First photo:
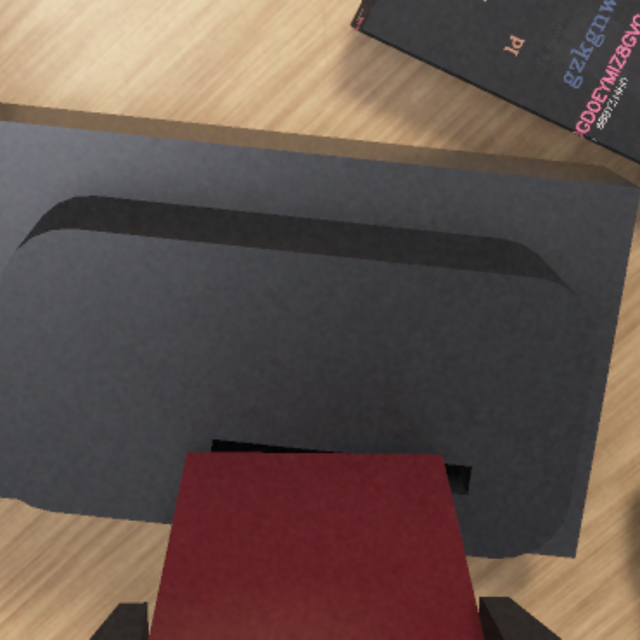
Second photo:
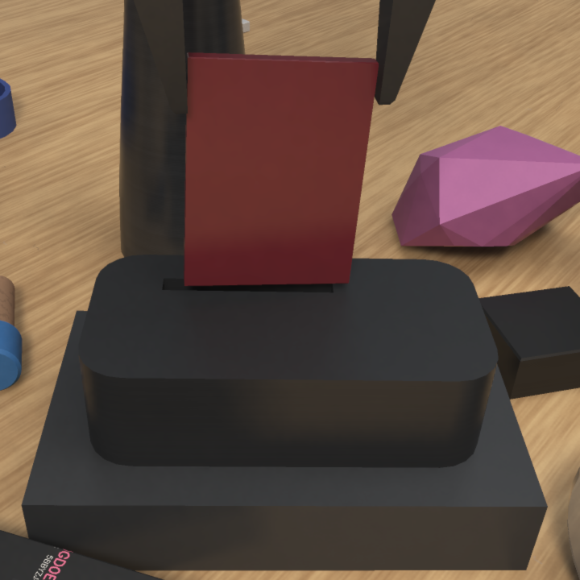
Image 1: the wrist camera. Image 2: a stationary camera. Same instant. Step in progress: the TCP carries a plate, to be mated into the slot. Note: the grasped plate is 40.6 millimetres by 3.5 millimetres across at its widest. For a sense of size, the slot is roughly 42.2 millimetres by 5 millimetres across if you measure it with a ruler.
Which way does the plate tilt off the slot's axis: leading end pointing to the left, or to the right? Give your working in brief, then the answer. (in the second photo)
Leading end at (267, 281)
50 mm back along its center line: (282, 82)
If it were straight, that would be at (273, 88)
The difference has a component of 8.9 px to the right
At about 4.7 px/mm, that's 8.9 / 4.7 = 1.9 mm
Its back end leans asin(1.9 / 50) = 2° that way, so its leading end points to the left
Answer: left

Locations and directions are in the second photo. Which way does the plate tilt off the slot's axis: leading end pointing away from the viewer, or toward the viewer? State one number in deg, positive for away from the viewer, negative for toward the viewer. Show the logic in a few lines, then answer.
Leading end at (267, 281)
50 mm back along its center line: (282, 82)
If it were straight, that would be at (273, 88)
The difference has a component of 6.2 px away from the viewer
At about 1.82 px/mm, that's 6.2 / 1.82 = 3.4 mm
Its back end leans asin(3.4 / 50) = 4° that way, so its leading end points toward the viewer
Answer: -4

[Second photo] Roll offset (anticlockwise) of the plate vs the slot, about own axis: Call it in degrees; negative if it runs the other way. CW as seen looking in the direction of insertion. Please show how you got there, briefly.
Across its leading end, its midline runs from (184, 282) to (347, 280)
Matched to the slot, that would run from (184, 277) to (348, 285)
So it's rolled about 7° anticlockwise
Answer: 7

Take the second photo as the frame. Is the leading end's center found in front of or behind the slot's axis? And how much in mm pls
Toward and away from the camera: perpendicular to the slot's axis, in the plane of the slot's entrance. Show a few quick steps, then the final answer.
The second photo: leading end at (267, 281), slot at (248, 285)
The first photo: leading end at (313, 462), slot at (340, 467)
Let g be the gap along the axis, d the offset away from the second photo's camera, and s the offset to the right in the second photo
s ≈ 4.6 mm
In the second photo it looks 1.1 mm out along the axis: 0.81 g + 0.58 d - 0.01 s = 1.1
In the first photo it looks -1.4 mm out along the axis: 0.4 g + 0.87 d - 0.28 s = -1.4
Solving: g = 2.2 mm, d = -1.2 mm
Answer: in front, 1.2 mm
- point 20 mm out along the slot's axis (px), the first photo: (350, 522)
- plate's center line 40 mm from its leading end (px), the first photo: (315, 603)
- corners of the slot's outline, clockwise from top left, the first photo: (212, 439), (472, 466), (467, 495), (209, 467)
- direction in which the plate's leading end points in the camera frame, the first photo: [0.07, -0.27, 0.96]
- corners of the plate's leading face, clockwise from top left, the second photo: (183, 279), (345, 276), (348, 283), (184, 286)
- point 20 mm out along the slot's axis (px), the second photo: (249, 216)
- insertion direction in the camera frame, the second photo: [-0.04, 0.81, 0.59]
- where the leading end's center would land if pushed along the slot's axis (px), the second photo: (266, 288)
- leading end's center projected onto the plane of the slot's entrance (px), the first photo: (312, 457)
